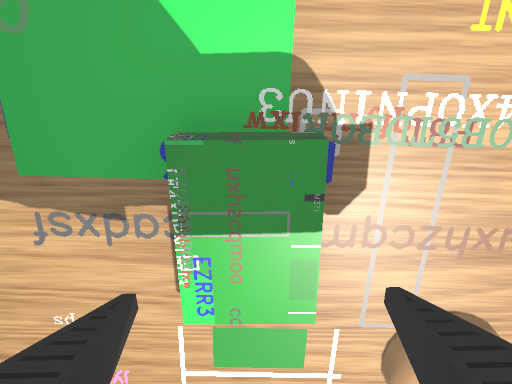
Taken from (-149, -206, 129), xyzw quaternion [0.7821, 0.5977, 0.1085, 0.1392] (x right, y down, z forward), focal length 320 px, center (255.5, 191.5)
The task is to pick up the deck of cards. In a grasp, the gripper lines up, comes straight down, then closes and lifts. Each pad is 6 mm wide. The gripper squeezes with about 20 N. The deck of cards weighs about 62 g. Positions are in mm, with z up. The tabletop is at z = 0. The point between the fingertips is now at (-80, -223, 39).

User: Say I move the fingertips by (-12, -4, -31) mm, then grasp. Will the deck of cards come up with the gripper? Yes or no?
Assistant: Yes
